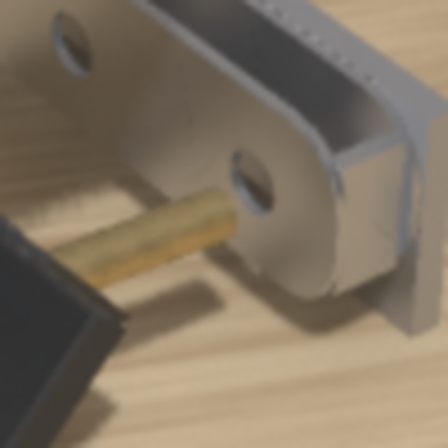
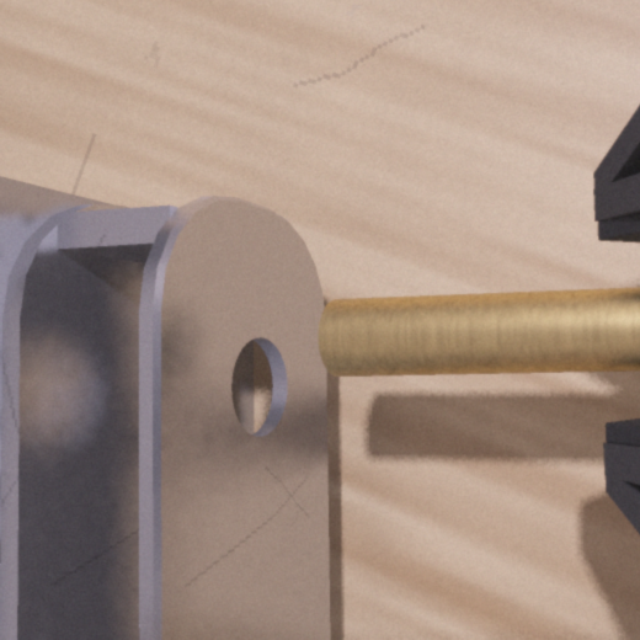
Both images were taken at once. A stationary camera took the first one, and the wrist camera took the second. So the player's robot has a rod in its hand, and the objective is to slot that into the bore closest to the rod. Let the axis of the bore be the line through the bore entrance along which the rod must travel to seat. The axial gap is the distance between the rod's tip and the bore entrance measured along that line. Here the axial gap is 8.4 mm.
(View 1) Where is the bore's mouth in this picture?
(252, 182)
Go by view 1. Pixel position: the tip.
(221, 212)
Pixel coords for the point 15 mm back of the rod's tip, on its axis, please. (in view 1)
(124, 250)
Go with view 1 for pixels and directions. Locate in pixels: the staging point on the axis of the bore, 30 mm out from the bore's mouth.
(60, 267)
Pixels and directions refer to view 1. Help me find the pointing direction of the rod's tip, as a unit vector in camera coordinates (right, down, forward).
[0.78, -0.33, 0.54]
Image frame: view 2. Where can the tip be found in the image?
(338, 337)
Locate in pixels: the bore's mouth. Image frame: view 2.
(261, 386)
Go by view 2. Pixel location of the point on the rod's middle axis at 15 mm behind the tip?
(500, 333)
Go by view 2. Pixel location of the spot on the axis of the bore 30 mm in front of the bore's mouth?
(583, 376)
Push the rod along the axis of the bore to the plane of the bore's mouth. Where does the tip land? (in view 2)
(251, 341)
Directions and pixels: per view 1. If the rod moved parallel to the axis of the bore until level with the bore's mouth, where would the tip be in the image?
(273, 189)
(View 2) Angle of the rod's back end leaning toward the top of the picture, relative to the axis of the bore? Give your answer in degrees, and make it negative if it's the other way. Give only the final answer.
-1
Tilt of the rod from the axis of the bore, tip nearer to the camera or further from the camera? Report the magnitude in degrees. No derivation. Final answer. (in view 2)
2° further
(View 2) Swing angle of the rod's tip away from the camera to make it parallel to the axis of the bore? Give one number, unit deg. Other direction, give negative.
-2
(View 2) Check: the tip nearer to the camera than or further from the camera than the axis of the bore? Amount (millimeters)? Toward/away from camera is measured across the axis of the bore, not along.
1.4 mm nearer
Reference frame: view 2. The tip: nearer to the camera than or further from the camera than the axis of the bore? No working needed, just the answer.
Nearer
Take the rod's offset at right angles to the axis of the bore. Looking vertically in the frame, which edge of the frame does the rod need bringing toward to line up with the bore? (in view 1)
The top edge
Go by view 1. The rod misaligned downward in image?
Yes
